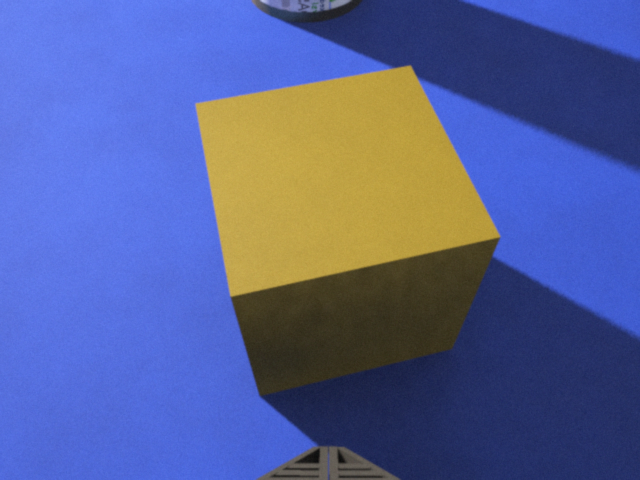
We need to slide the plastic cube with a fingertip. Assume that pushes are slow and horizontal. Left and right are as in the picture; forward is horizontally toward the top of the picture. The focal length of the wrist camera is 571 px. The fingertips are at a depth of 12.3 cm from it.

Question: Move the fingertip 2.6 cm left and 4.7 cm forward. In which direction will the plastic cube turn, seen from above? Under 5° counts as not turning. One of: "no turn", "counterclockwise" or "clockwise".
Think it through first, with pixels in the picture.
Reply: The push goes from (328, 462) to (227, 275).
In the picture, it goes mostly up.
The center of mass is at (333, 235). Projected to the push's height, it's at (332, 255).
The push's line passes left of the center of mass.
Pushing up, left of the center of mass, turns it clockwise.
Answer: clockwise

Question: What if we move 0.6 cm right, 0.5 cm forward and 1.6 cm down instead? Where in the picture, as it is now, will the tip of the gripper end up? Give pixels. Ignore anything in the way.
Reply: (354, 455)

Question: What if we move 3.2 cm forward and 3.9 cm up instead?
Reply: (327, 239)

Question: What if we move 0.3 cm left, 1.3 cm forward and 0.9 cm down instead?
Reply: (315, 416)
